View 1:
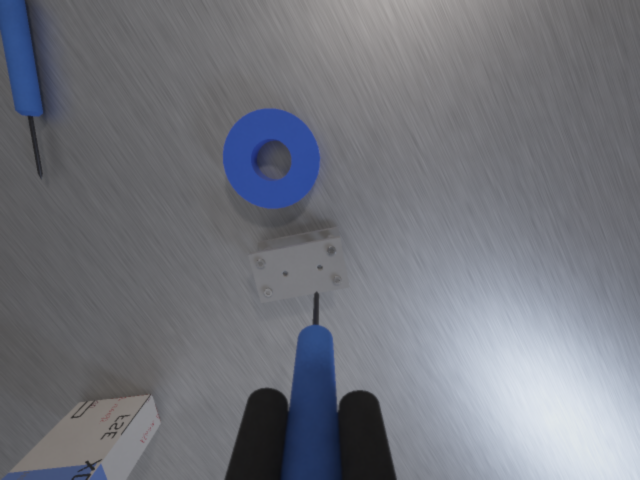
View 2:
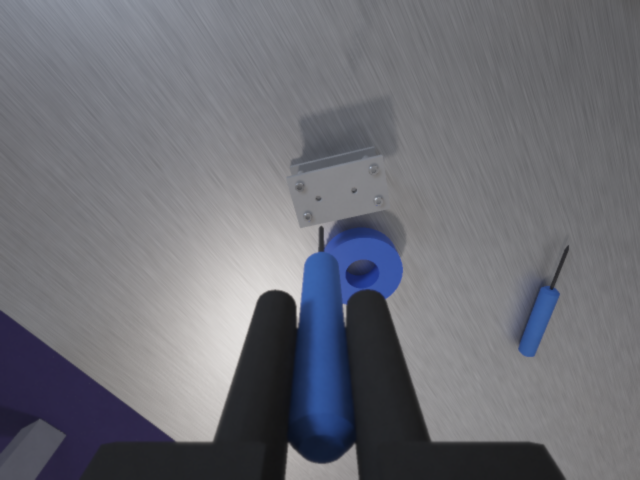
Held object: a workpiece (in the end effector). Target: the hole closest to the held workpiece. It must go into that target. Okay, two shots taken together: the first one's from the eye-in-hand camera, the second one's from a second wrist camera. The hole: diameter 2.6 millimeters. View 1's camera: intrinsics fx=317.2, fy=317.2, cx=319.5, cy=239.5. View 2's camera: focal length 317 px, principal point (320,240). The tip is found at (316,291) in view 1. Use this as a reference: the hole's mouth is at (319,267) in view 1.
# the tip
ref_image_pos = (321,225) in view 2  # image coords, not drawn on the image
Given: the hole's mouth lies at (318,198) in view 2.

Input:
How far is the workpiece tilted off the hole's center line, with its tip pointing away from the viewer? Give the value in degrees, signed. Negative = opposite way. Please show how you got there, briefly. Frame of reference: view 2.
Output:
Tip at (321,225)
50 mm back along its center line: (321,295)
If it were straight, that would be at (324,299)
The difference has a component of 4.3 px toward the viewer
At about 3.04 px/mm, that's 4.3 / 3.04 = 1.4 mm
Its rear end leans asin(1.4 / 50) = 2° that way, so its tip points away from the viewer
Final answer: +2
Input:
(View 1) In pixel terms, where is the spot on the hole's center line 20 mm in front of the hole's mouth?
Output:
(318,282)
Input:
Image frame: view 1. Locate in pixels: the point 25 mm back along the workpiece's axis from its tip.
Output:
(315,323)
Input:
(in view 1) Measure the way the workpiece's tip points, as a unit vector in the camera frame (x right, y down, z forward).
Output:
[0.00, -0.28, 0.96]
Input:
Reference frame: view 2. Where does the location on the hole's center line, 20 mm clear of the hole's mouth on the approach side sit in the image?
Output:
(319,213)
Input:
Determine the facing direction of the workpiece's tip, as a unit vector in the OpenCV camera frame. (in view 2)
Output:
[0.00, -0.41, 0.91]
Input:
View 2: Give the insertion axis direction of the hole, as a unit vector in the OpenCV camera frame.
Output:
[-0.01, -0.44, 0.90]
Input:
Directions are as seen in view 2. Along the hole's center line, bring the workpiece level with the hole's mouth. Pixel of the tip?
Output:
(320,200)
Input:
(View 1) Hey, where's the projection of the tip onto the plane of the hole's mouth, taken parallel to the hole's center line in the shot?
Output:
(318,265)
